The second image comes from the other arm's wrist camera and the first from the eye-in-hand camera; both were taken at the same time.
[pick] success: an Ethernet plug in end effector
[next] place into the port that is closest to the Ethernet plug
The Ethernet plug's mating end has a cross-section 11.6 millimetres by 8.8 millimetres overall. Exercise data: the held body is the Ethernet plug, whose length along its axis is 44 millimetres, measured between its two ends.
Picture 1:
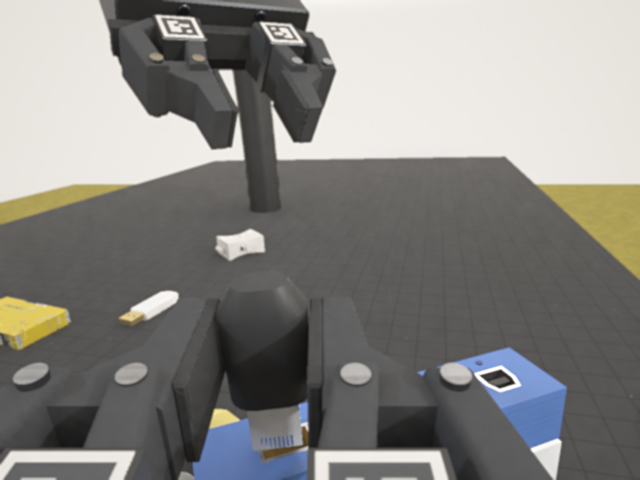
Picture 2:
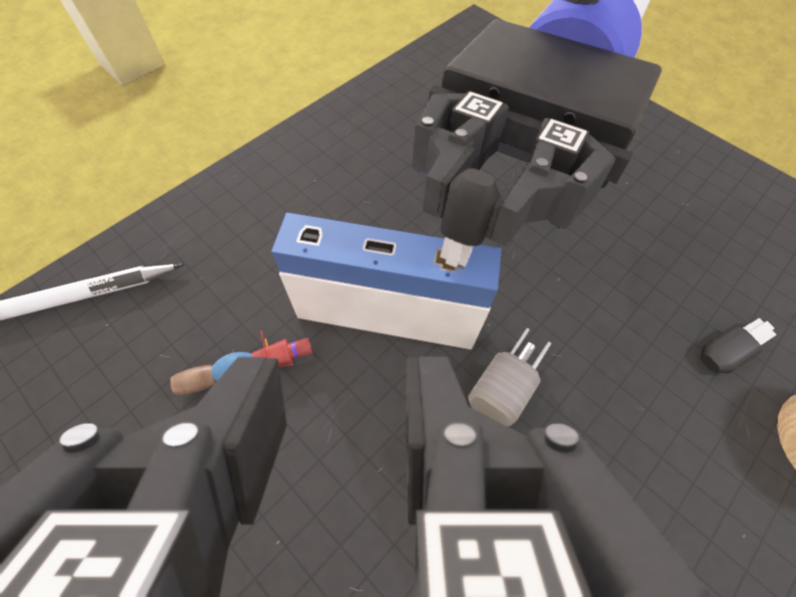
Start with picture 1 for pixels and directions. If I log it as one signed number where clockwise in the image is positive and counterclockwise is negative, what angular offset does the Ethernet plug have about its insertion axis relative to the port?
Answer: 13.5°

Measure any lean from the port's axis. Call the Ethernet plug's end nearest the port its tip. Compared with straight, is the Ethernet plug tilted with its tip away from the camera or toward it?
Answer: It's tilted with its tip away from the camera.

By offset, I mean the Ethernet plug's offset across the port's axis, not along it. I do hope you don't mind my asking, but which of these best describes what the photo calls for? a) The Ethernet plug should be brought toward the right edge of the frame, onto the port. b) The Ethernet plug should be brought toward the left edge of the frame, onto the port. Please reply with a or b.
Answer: a

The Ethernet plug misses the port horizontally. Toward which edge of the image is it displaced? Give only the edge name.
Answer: left
